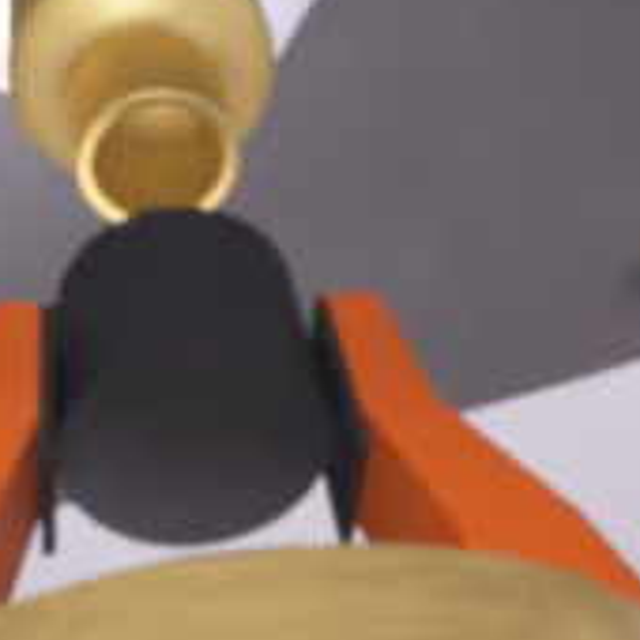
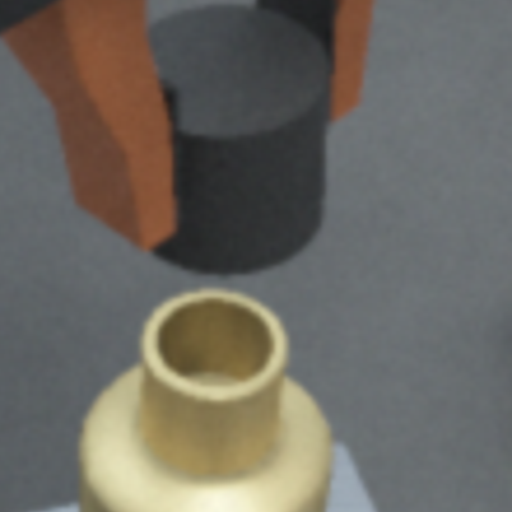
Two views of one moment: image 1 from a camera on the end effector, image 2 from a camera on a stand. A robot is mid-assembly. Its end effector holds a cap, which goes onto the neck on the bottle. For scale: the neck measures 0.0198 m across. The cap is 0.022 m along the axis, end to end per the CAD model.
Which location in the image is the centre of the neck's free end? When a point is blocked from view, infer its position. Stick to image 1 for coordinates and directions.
(158, 164)
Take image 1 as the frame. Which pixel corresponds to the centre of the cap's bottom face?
(175, 307)
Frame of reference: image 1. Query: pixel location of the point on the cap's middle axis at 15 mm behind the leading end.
(187, 399)
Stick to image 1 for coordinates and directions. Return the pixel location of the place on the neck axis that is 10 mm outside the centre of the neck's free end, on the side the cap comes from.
(166, 211)
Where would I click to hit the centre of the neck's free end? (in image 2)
(214, 341)
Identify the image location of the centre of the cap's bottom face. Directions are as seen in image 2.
(225, 208)
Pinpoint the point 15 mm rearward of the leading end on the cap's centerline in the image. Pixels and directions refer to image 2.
(224, 116)
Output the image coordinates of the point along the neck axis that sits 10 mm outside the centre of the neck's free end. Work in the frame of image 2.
(218, 291)
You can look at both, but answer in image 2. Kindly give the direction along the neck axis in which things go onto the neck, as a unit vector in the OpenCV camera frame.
[-0.03, 0.66, 0.75]
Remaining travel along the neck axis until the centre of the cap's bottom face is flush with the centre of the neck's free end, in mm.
26.1 mm
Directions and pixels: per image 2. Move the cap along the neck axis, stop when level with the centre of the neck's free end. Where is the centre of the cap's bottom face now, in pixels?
(215, 347)
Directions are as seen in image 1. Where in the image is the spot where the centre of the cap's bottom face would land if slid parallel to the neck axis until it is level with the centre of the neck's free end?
(152, 169)
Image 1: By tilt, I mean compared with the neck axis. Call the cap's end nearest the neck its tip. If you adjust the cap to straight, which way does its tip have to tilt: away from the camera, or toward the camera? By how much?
Toward the camera, 3.9 degrees
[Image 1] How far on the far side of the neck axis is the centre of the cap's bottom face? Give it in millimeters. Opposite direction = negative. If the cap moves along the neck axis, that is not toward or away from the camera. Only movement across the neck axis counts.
0.6
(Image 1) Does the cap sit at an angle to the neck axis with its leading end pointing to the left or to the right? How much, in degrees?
0.7° right
